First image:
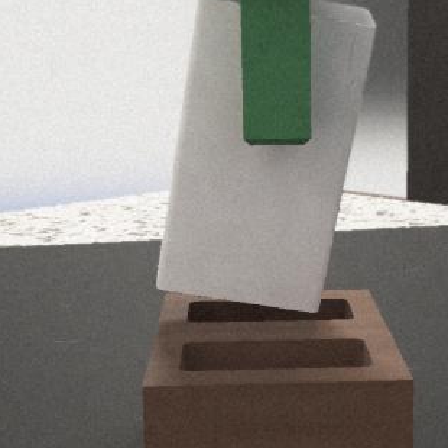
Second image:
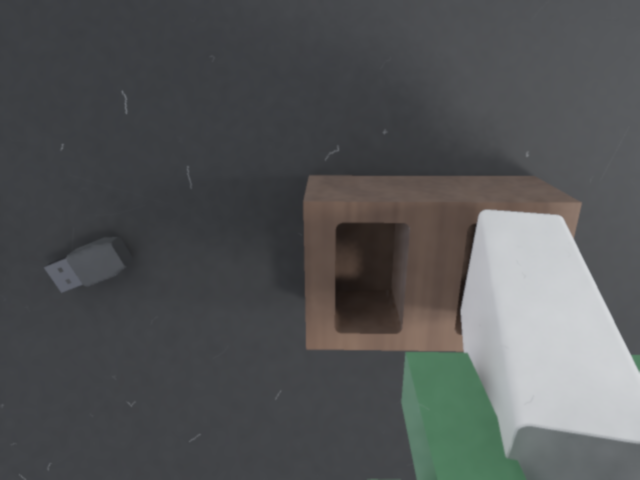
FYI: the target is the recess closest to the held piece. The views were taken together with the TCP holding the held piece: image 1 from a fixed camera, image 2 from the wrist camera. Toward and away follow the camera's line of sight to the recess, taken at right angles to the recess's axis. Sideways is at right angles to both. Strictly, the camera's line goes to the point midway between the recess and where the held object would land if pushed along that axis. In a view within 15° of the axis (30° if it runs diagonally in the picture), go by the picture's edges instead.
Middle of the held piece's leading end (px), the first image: (238, 284)
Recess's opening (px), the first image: (269, 310)
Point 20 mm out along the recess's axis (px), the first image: (268, 228)
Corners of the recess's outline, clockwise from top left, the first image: (189, 301), (346, 298), (355, 319), (186, 323)
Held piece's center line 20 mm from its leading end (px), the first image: (251, 206)
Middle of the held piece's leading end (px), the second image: (507, 269)
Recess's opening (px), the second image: (496, 282)
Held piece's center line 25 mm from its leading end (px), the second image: (521, 328)
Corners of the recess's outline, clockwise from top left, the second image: (468, 223), (544, 223), (522, 335), (453, 334)
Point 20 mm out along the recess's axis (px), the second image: (521, 316)
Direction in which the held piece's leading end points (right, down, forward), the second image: [0.22, -0.52, 0.82]
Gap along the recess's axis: 6.6 mm
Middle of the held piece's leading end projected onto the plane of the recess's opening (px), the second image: (499, 260)
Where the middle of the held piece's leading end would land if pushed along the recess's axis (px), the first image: (238, 310)
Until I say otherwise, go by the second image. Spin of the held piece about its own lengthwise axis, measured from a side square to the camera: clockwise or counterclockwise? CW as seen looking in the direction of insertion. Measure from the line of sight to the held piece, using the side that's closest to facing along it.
Clockwise
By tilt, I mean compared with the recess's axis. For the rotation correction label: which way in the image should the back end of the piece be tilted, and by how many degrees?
Right, 15°
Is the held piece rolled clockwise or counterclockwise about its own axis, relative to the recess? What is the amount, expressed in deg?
0°
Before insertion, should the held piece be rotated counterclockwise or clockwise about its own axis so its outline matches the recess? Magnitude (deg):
0°
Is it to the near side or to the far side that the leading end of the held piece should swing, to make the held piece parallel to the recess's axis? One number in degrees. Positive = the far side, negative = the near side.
1
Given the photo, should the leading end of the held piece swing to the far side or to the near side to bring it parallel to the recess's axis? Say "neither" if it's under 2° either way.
neither
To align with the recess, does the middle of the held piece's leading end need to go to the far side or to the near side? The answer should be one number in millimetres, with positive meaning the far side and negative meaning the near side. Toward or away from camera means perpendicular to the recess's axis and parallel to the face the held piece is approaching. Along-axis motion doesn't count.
5.8
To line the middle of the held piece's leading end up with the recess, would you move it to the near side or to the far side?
Far side
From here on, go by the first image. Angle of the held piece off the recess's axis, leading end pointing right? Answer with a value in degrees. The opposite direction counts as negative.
-10
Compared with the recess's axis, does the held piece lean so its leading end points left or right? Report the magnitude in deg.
10° left
